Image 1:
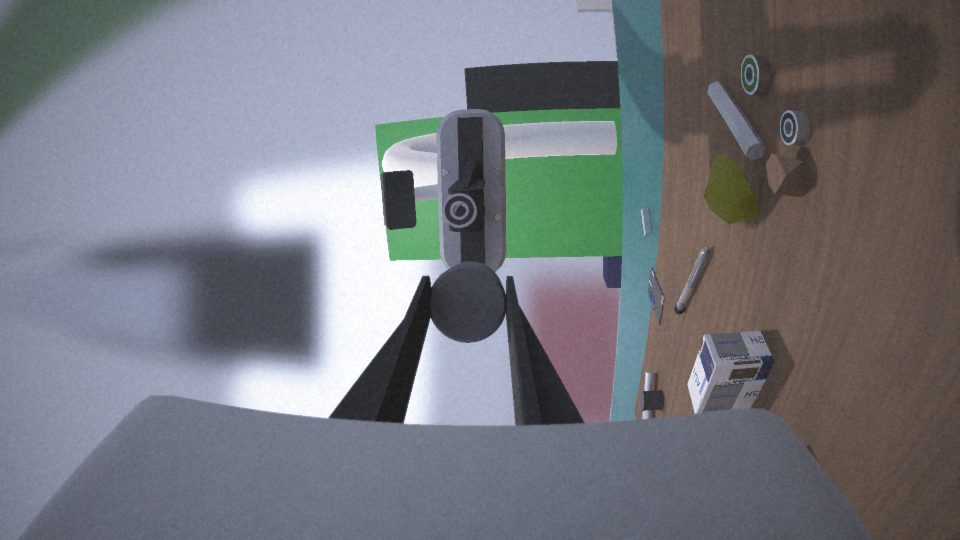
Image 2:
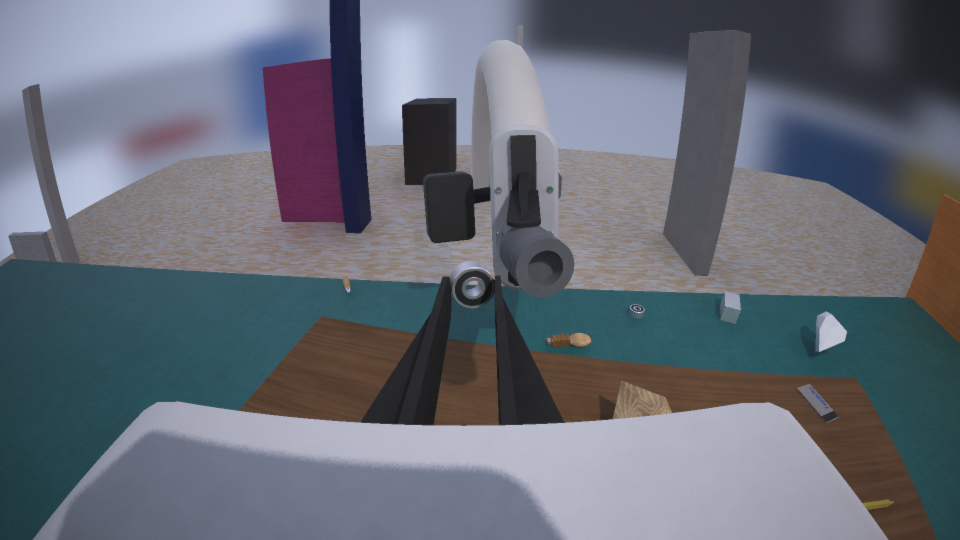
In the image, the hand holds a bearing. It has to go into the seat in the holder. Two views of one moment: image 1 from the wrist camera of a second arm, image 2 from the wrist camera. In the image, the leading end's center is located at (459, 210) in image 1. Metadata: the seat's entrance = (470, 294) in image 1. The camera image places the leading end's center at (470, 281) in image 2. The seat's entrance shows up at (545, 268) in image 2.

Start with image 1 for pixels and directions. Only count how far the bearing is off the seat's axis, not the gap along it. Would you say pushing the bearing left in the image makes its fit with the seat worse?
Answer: Yes
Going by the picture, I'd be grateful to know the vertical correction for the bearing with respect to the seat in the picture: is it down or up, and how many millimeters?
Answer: Down, 38.6 mm
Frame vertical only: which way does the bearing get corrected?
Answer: Toward the bottom
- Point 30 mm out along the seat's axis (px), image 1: (472, 287)
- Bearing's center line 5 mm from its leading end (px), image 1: (459, 211)
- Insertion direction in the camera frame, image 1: [-0.01, 0.06, -1.00]
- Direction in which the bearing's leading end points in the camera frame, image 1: [-0.01, 0.06, -1.00]
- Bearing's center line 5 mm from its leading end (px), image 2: (472, 286)
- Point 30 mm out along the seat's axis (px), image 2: (570, 293)
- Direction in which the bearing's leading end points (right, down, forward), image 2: [-0.19, -0.33, 0.93]
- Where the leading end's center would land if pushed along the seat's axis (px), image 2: (462, 264)
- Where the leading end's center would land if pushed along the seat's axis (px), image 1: (456, 206)
